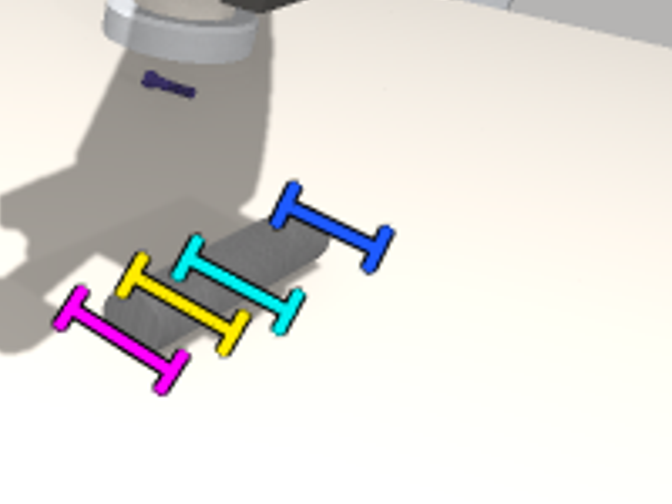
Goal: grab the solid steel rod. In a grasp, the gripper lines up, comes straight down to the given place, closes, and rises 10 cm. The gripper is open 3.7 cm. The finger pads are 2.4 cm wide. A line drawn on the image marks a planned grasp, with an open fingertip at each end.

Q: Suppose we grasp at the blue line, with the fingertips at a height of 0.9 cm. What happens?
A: The fingers miss it, and close on air.
